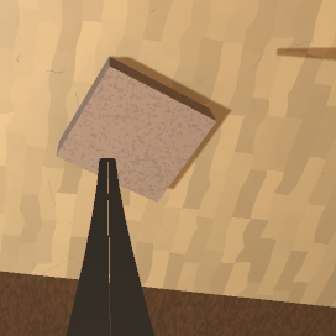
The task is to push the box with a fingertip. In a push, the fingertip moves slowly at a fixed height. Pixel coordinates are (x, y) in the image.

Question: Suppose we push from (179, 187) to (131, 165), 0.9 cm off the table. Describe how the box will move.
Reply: It slides, and turns clockwise by about 20° (seen from above).

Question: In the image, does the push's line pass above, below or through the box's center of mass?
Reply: Below it

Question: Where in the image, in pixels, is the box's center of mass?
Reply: (133, 131)
